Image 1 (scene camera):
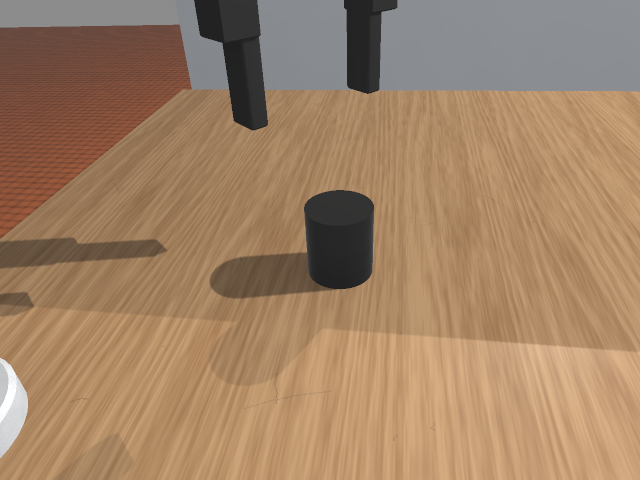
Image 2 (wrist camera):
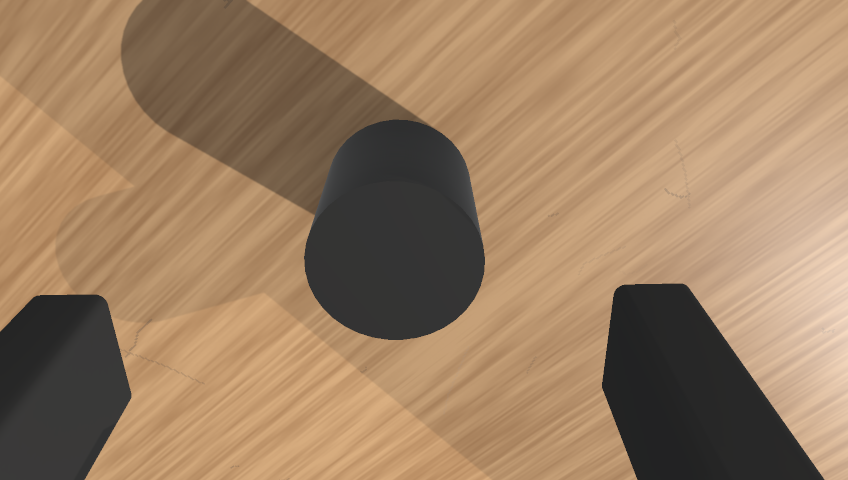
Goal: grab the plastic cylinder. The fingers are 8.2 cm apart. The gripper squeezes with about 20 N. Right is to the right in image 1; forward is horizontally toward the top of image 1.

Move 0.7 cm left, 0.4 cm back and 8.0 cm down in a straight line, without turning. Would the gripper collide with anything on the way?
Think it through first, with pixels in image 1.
Path of the gripper's tip: (311, 105) to (306, 212)
Height above the table: 12.4 cm to 4.4 cm
Nothing is in the way.
Answer: No
